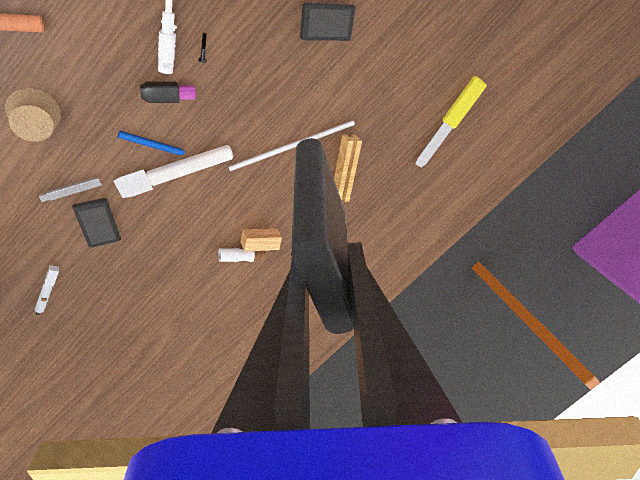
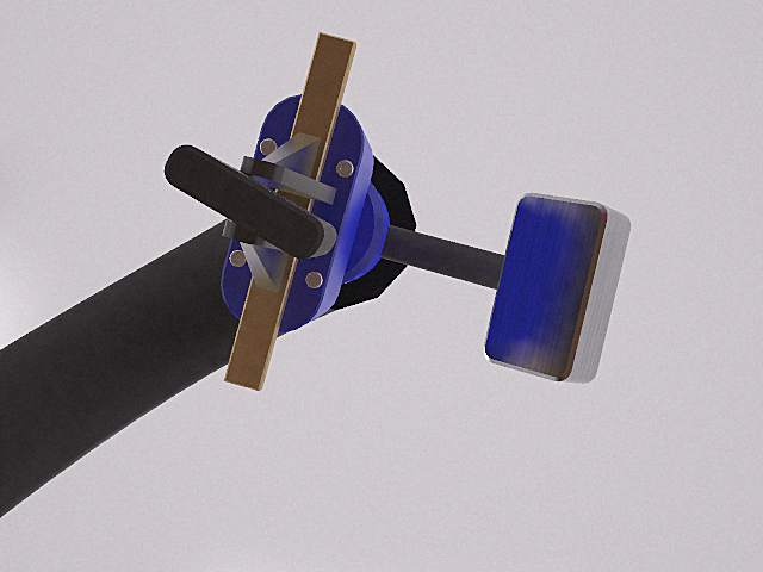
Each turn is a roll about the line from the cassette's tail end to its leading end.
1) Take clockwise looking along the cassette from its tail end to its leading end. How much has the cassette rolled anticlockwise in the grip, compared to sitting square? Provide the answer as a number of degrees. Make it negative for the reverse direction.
15
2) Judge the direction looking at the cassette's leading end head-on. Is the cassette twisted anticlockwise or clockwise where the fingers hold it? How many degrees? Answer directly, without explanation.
clockwise, 15°
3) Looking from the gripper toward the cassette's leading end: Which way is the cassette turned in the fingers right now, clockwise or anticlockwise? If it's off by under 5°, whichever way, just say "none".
anticlockwise
